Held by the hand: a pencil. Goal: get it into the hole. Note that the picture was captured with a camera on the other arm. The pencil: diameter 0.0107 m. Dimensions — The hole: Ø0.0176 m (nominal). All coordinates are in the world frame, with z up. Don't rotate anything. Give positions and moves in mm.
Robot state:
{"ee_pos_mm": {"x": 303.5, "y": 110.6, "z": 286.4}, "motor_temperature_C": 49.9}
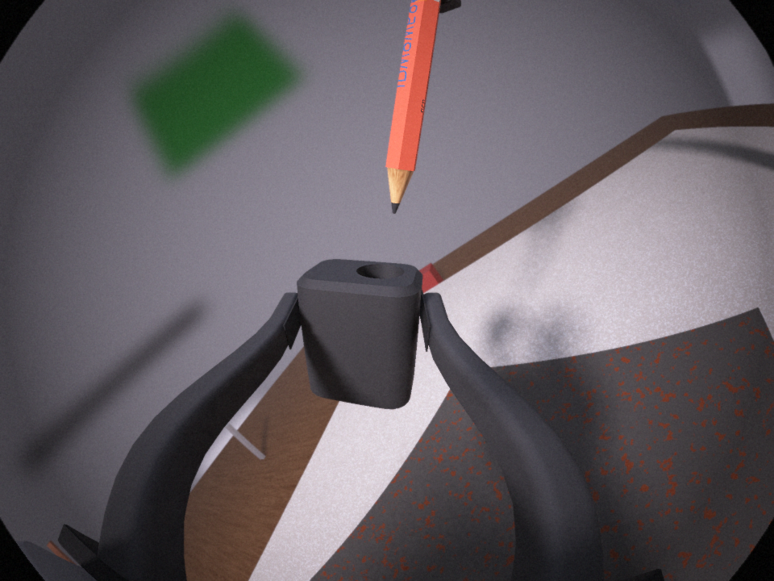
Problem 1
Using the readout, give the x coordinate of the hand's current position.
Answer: 303.5 mm
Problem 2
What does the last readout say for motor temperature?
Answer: 49.9 C
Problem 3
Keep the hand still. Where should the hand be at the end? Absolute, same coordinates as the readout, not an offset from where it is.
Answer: {"x": 303.5, "y": 110.6, "z": 286.4}
